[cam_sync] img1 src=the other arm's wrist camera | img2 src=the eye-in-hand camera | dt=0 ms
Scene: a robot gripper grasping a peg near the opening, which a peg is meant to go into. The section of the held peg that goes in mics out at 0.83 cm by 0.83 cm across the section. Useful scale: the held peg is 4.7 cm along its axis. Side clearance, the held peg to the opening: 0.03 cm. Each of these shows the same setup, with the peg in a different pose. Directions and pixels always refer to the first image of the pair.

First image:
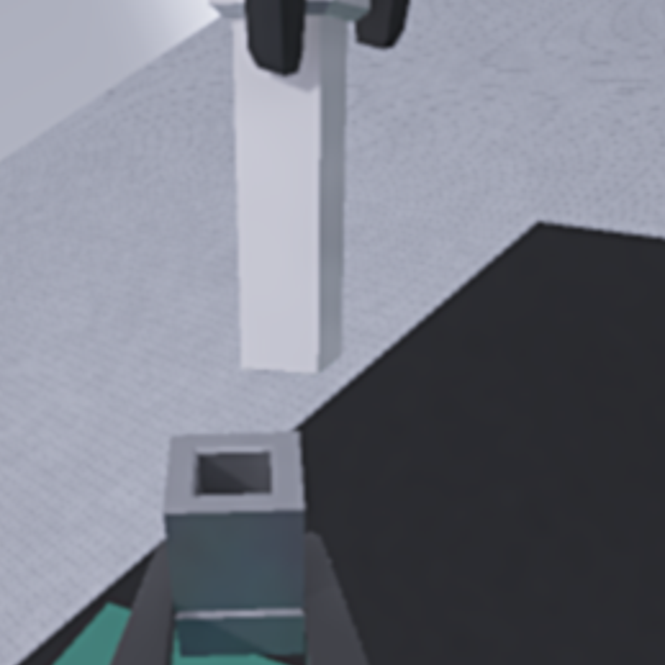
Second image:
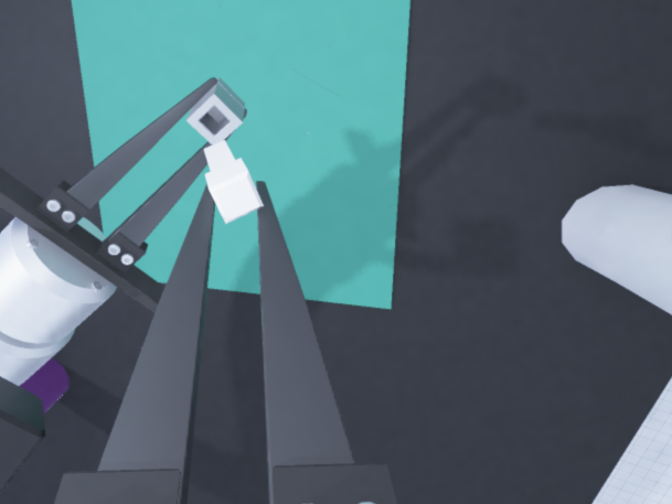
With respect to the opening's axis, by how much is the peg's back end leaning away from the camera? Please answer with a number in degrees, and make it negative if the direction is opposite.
16

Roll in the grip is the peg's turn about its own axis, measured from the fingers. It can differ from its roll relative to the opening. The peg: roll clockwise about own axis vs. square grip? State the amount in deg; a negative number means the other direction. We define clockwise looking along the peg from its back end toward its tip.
-22

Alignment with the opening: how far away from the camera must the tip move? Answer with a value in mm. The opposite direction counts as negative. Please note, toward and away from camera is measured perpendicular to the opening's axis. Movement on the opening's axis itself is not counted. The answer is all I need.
2.7
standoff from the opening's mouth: 15.4 mm

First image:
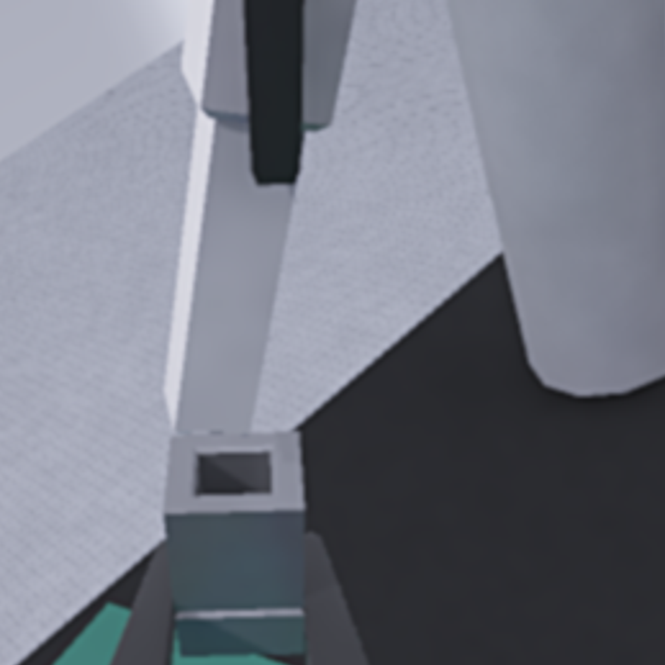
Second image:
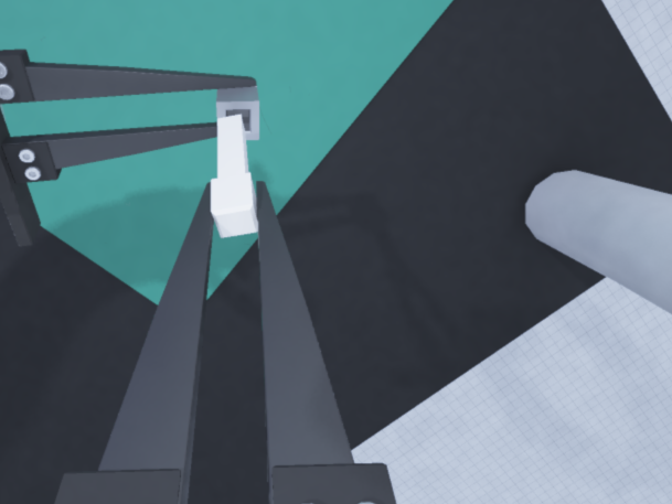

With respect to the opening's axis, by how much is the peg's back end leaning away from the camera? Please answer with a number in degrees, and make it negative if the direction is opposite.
0

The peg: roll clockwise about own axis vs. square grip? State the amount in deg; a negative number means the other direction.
-10

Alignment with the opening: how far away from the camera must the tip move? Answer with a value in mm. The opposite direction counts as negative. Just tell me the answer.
2.3
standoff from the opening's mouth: 9.4 mm

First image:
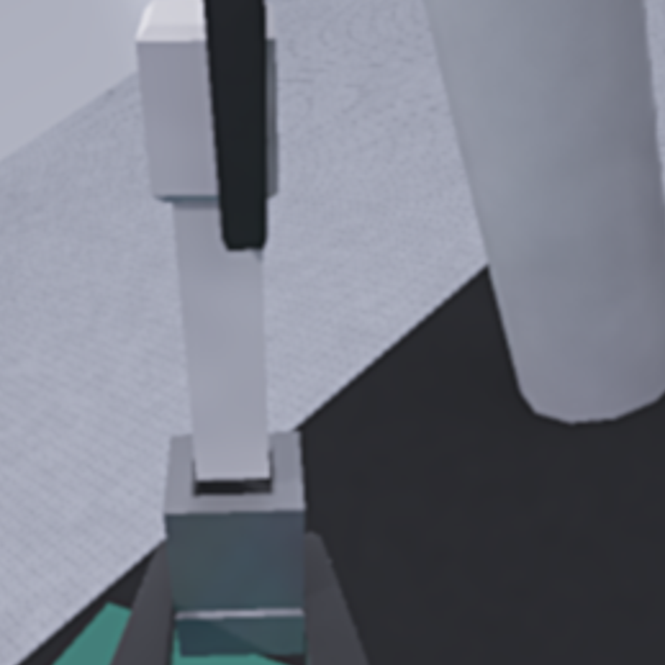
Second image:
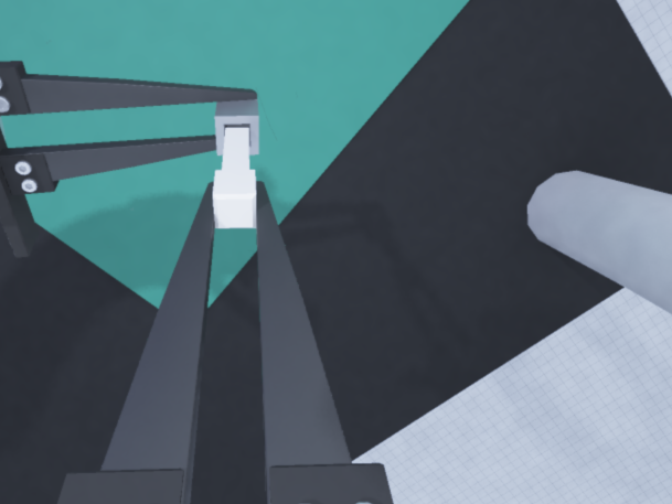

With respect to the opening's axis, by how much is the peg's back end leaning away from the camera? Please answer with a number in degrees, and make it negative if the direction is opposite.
0

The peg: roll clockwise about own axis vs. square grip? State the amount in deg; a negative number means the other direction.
0

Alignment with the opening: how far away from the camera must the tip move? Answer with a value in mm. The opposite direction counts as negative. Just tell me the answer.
0.0
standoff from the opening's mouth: 1.6 mm
